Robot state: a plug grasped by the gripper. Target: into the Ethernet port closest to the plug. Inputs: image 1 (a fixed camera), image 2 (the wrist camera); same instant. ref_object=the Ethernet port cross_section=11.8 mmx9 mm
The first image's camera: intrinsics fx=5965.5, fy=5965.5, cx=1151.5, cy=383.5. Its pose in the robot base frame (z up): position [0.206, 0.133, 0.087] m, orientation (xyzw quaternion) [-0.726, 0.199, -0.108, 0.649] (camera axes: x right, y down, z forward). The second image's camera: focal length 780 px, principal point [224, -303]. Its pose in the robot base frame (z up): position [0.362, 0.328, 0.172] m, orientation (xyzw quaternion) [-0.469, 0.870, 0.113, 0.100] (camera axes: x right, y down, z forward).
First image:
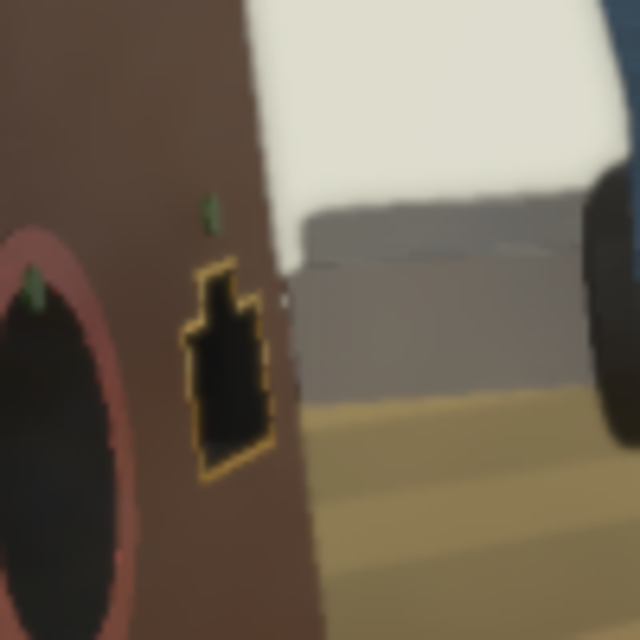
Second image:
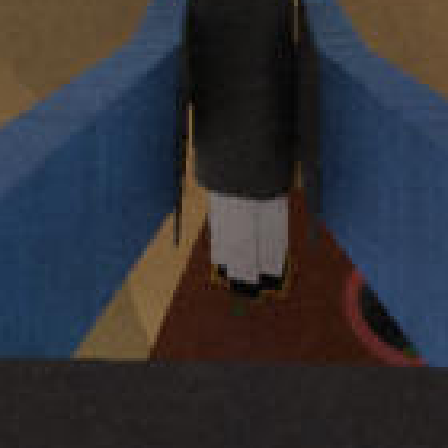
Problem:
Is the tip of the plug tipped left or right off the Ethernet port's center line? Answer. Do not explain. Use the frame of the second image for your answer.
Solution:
Right
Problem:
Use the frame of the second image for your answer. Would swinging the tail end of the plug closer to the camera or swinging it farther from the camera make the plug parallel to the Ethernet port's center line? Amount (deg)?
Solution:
Closer, 1 degree
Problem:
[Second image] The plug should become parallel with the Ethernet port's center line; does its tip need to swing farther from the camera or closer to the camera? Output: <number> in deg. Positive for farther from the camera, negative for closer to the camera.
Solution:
1
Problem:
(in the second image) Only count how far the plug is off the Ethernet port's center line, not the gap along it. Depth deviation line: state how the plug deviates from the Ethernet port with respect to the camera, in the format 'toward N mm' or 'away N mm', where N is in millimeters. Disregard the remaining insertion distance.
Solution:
toward 2.9 mm
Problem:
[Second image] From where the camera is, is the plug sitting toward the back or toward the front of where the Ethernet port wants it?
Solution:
front
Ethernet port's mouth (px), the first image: [228, 386]
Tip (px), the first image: [319, 323]
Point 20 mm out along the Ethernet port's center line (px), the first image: [624, 353]
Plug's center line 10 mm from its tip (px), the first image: [519, 308]
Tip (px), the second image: [250, 255]
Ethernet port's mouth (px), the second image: [251, 269]
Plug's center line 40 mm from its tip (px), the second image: [242, 24]
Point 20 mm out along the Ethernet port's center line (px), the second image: [251, 160]
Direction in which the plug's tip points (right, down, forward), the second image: [0.04, 1.00, 0.08]
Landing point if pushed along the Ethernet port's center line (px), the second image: [250, 283]
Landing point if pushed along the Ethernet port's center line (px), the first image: [218, 331]
